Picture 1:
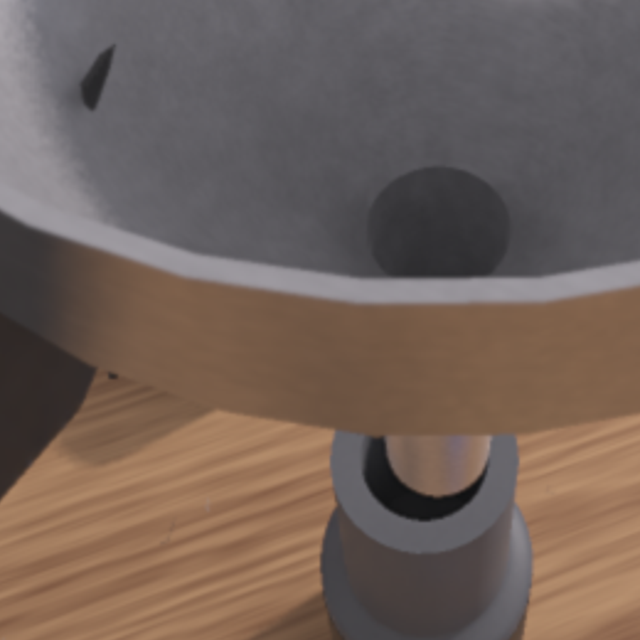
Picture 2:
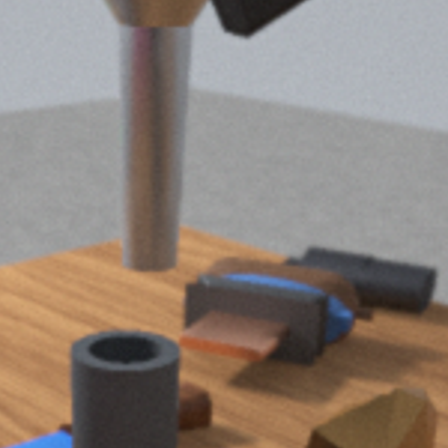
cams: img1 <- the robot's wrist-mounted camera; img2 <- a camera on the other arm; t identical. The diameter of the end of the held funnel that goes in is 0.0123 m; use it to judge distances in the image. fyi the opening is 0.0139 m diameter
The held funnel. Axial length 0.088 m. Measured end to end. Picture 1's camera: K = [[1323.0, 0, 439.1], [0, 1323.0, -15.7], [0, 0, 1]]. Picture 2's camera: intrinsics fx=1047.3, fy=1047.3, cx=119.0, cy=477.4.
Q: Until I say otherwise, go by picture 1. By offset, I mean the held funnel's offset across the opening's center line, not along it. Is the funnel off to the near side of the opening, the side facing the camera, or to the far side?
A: near

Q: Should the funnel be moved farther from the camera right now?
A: Yes

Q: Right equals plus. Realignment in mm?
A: -1.4 mm

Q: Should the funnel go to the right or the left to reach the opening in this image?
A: The left
